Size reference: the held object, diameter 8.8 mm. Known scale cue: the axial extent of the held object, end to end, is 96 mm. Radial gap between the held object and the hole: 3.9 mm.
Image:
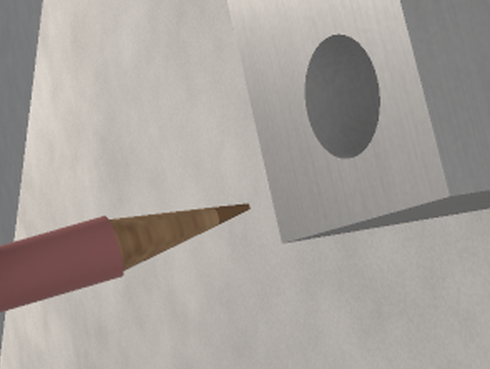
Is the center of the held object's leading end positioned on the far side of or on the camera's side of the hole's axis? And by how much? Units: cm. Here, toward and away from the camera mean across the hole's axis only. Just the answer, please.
Far side, 0.83 cm
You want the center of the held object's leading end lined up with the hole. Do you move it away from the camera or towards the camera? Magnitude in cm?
Towards, 0.83 cm
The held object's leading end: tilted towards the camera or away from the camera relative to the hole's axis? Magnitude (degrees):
Towards, 10°
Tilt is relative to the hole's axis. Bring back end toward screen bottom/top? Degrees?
Toward screen top, 8°
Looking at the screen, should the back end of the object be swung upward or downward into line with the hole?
upward
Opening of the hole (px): (340, 97)
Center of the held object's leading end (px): (249, 206)
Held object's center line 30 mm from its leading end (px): (45, 265)
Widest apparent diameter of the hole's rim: 124 px
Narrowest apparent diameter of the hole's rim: 74 px
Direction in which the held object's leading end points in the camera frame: [0.96, -0.27, 0.08]
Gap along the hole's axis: 1.11 cm
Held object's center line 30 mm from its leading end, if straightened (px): (46, 238)
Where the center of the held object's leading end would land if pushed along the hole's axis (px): (318, 195)
